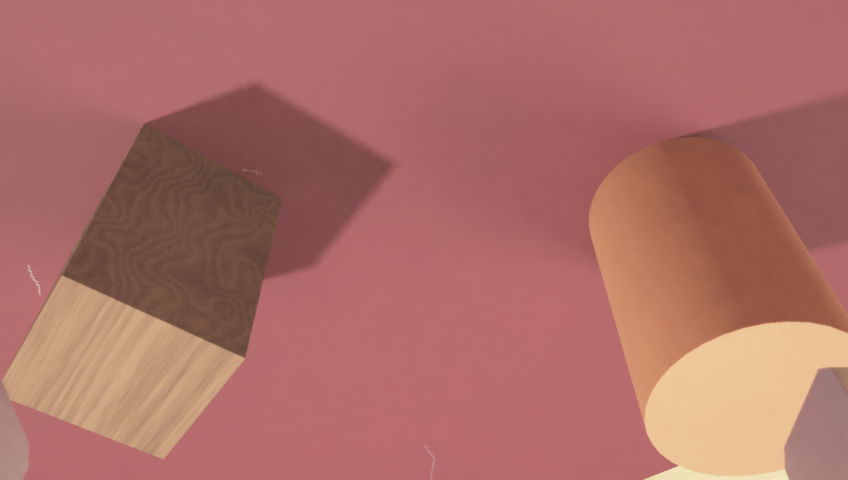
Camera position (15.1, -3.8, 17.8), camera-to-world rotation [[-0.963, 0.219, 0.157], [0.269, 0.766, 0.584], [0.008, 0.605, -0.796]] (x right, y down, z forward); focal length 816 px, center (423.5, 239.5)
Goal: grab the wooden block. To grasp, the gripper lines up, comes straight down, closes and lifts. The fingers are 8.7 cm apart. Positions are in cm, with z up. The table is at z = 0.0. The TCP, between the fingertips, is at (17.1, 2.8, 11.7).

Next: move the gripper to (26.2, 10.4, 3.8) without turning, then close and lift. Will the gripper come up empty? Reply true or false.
true
